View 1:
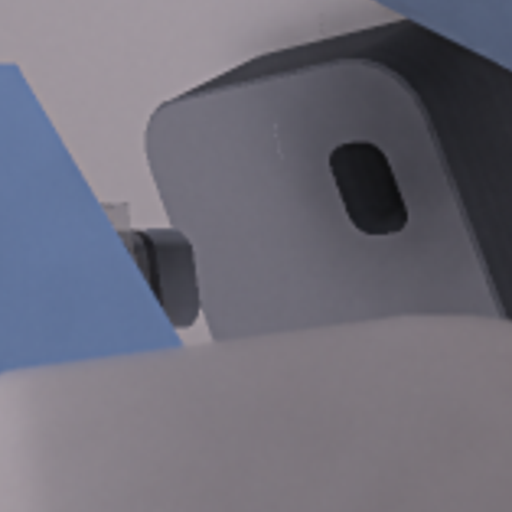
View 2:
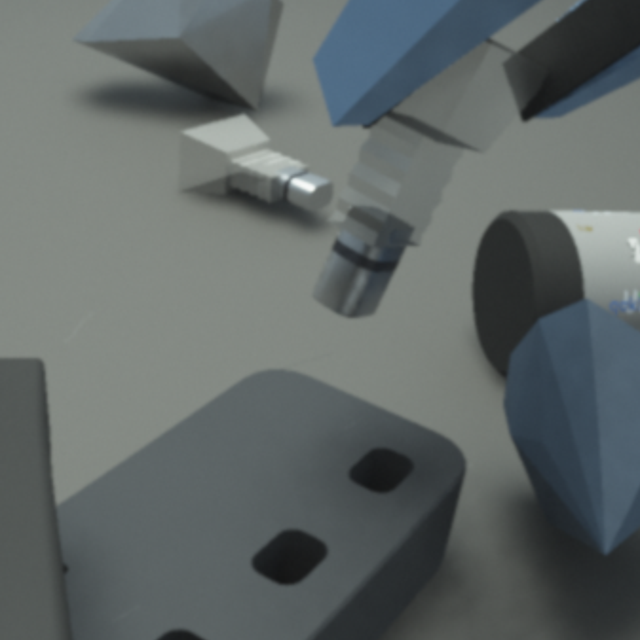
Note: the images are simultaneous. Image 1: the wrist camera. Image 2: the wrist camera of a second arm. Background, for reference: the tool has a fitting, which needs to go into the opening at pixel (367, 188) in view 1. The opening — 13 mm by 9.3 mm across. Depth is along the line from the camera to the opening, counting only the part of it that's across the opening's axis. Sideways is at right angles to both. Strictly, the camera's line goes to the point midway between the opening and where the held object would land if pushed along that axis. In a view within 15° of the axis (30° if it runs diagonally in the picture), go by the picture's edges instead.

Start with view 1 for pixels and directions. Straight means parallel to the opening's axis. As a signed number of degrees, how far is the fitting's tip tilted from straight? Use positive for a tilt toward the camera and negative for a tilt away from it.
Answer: -15°

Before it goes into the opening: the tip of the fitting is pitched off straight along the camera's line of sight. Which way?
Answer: Away from the lens

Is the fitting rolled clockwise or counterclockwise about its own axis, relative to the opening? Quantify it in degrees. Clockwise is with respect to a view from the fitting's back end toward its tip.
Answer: 2° clockwise

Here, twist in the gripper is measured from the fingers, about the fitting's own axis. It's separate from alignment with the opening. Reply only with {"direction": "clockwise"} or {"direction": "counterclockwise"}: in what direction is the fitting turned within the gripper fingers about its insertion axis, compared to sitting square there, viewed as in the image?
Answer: {"direction": "counterclockwise"}

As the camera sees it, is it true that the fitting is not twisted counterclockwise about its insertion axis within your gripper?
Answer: No

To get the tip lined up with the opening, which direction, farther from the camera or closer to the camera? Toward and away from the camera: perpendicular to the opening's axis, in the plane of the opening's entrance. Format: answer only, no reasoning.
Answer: closer
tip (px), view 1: [168, 279]
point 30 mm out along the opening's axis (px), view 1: [239, 271]
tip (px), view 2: [342, 304]
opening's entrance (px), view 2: [381, 469]
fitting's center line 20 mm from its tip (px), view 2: [391, 198]
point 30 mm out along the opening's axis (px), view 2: [407, 326]
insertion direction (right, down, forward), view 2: [-0.04, 0.86, 0.51]
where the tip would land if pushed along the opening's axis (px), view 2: [324, 443]
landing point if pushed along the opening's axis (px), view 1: [295, 200]

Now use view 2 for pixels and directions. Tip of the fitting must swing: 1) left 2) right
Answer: 2

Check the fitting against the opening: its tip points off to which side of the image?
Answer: Left

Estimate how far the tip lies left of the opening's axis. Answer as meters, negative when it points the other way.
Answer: +0.0111

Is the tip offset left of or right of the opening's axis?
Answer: left
